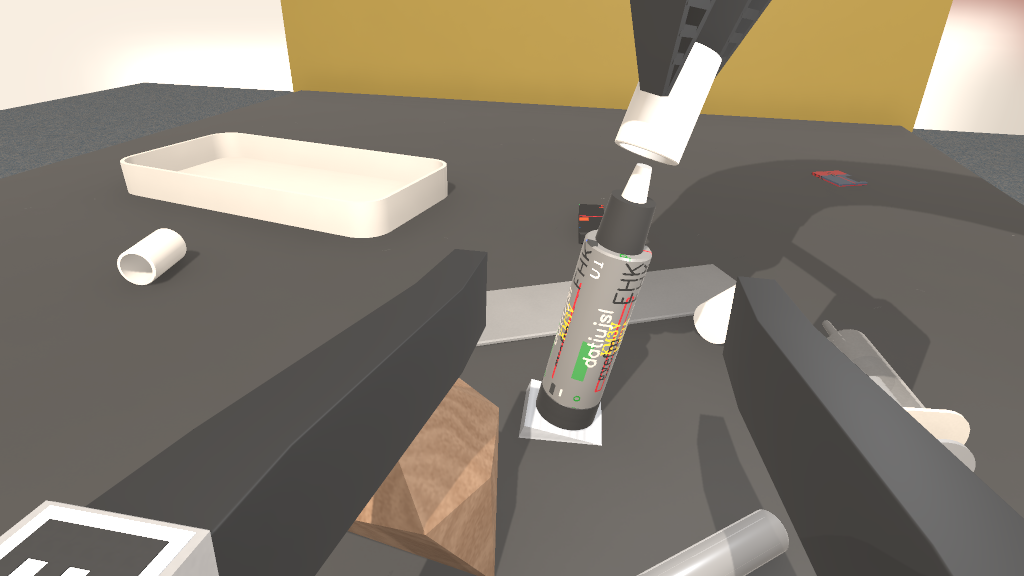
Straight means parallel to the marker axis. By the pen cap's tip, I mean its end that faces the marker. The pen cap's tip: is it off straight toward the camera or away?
Toward, by 19.6°.
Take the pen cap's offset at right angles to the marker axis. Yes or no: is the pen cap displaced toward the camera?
Yes
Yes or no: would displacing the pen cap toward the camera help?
No
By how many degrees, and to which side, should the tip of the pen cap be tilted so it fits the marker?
4.3° to the right
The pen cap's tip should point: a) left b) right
b
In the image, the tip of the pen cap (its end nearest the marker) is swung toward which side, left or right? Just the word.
left
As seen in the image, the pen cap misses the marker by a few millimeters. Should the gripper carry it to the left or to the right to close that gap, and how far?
To the right, 1 mm
